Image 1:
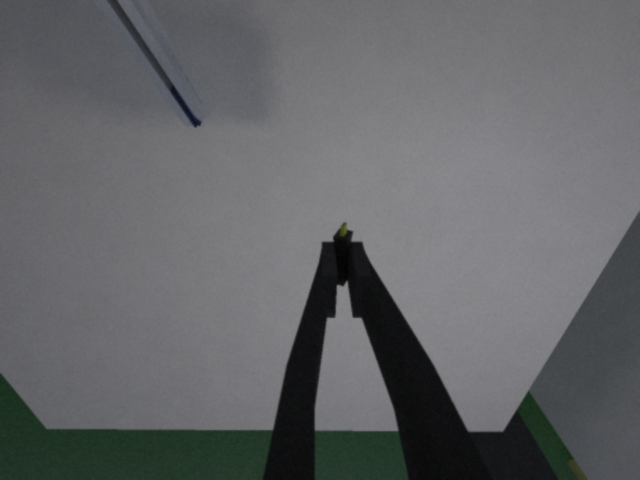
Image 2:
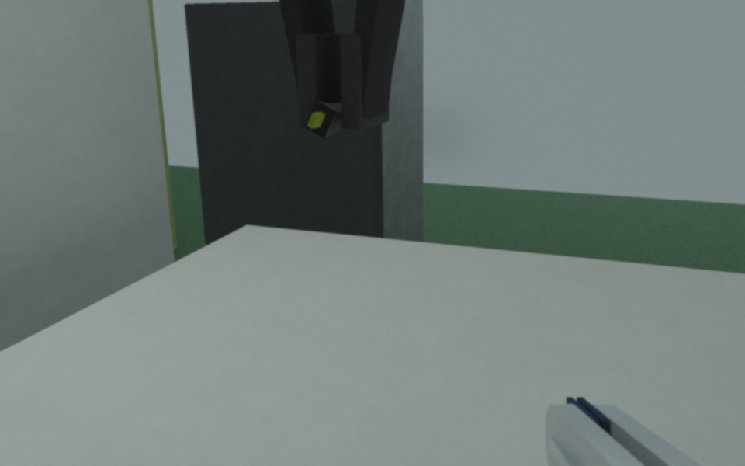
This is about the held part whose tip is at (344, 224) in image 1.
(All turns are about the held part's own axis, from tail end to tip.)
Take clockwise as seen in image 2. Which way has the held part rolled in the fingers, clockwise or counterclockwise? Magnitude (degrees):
Clockwise, 25°
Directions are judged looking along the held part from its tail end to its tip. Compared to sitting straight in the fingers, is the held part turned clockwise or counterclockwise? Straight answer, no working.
Counterclockwise
